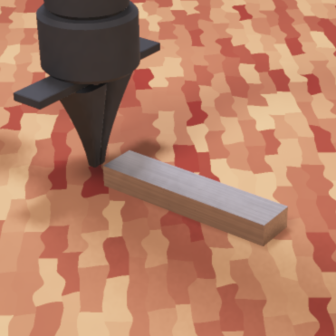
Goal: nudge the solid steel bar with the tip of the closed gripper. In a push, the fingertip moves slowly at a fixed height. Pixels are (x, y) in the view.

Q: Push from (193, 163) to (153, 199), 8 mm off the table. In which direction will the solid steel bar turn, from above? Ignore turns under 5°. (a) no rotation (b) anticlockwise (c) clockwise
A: b
